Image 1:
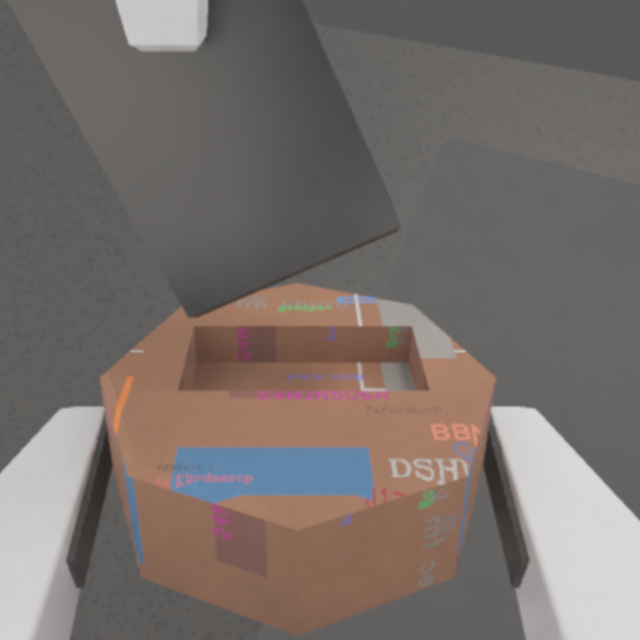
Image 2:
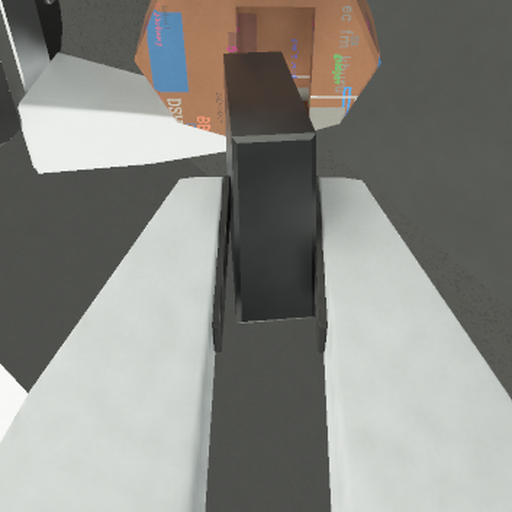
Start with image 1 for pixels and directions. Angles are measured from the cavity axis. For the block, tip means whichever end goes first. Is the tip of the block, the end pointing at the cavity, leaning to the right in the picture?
Yes
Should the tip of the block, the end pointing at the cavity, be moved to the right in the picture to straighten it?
No
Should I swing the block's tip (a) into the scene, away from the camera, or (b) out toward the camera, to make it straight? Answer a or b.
a
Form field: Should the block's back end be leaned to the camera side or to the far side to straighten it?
The back end should be leaned 6° to the camera side.
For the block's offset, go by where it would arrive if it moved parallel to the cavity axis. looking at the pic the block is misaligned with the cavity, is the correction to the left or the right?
to the right
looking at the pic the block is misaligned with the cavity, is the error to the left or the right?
to the left
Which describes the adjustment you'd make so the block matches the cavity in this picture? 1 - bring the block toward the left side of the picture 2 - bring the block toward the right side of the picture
2
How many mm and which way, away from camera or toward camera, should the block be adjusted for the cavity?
5 mm away from the camera.
